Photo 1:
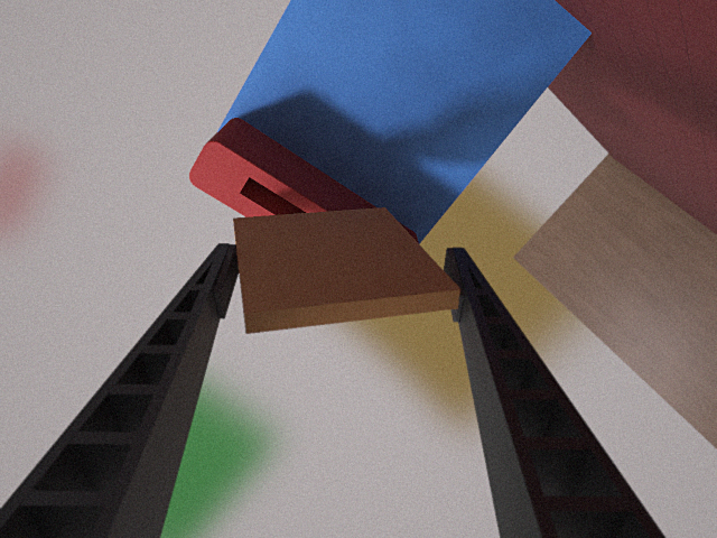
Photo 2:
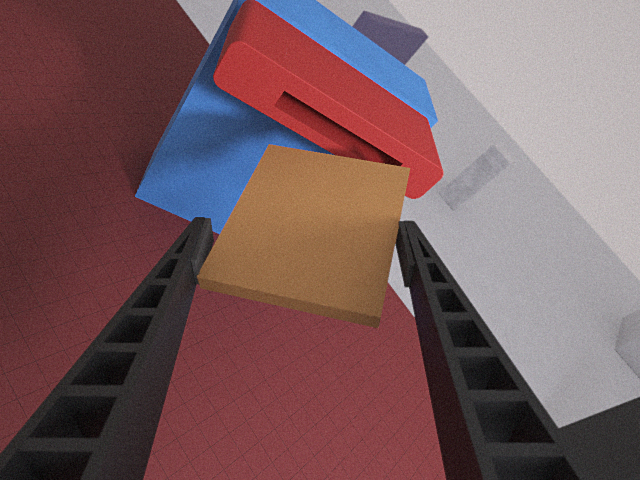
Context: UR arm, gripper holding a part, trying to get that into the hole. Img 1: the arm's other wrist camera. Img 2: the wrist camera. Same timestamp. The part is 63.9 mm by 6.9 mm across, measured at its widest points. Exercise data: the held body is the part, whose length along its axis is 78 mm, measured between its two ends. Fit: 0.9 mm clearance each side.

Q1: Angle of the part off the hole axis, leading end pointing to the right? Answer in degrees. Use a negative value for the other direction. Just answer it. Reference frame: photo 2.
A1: 14

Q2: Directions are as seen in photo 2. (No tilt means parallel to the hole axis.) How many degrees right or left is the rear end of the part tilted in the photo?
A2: 14° left.

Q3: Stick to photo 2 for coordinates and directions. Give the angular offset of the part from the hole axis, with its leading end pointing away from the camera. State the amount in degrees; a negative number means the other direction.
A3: -1

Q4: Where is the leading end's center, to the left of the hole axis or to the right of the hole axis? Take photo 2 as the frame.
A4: Left

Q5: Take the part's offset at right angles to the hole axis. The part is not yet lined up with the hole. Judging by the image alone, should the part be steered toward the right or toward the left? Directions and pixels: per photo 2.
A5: Toward the right

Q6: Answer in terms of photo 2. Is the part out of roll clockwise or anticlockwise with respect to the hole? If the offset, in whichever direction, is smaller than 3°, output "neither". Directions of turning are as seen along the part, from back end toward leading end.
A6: Anticlockwise

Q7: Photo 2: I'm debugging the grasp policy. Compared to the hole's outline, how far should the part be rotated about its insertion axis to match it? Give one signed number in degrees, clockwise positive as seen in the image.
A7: 33°

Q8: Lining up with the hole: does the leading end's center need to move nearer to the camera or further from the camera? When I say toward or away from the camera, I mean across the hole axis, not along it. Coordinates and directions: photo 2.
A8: Nearer

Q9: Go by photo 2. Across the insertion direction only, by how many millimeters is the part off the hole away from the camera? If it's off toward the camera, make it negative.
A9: +6.6 mm

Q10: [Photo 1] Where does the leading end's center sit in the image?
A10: (311, 220)

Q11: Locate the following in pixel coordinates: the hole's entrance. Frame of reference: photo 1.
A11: (309, 225)

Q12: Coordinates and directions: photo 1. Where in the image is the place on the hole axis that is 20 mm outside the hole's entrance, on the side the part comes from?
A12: (306, 244)

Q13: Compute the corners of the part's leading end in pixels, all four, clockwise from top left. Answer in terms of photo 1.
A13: (232, 217), (384, 207), (384, 222), (234, 233)

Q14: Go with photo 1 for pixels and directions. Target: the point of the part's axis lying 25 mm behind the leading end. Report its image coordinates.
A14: (322, 242)

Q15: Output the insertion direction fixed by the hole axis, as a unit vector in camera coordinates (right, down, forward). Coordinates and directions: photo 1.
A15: [0.00, -0.46, 0.89]

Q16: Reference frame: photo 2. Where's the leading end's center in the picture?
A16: (337, 161)

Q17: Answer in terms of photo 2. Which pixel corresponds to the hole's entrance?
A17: (341, 136)

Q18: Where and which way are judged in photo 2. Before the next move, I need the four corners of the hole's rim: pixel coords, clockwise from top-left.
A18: (284, 90), (402, 163), (390, 175), (273, 106)

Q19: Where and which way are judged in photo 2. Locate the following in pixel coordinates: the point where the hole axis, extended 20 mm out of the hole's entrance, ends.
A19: (342, 162)

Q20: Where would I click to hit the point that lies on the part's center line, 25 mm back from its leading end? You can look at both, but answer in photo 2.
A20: (324, 198)

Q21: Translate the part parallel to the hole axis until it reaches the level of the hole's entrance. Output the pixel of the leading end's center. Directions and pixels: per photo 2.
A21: (337, 148)

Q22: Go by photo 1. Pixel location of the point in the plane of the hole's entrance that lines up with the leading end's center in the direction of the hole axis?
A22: (313, 211)
